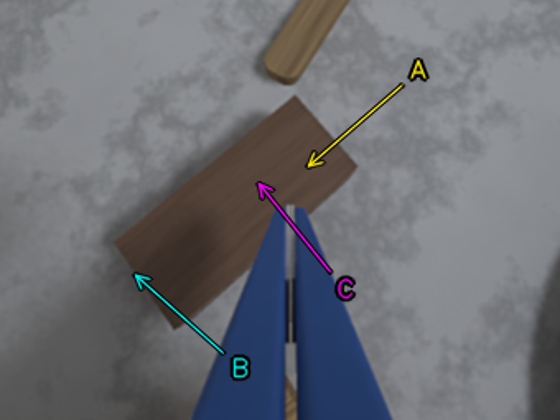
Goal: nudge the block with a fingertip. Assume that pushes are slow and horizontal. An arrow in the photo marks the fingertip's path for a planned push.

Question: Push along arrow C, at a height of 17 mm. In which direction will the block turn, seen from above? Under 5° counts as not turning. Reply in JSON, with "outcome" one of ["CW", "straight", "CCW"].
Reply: {"outcome": "CCW"}
